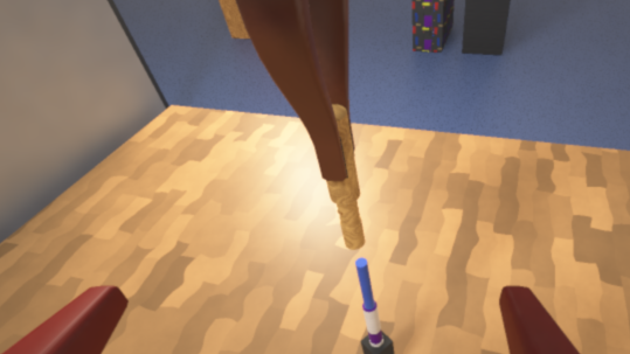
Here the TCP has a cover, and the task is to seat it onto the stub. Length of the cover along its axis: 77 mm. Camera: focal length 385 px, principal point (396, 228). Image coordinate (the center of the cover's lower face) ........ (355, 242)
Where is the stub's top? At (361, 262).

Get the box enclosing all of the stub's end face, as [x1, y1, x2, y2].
[355, 257, 367, 267]
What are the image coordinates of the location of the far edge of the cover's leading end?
(353, 235)
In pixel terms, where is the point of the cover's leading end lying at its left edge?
(345, 244)
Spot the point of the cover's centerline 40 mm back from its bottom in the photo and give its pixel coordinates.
(343, 185)
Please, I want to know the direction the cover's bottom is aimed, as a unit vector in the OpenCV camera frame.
[0.05, 0.68, 0.74]
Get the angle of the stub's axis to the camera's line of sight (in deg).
39 degrees
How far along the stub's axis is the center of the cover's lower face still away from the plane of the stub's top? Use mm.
16 mm
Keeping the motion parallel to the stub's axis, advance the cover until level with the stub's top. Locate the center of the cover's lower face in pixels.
(358, 260)
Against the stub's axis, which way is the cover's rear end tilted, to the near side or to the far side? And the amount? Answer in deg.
0 degrees
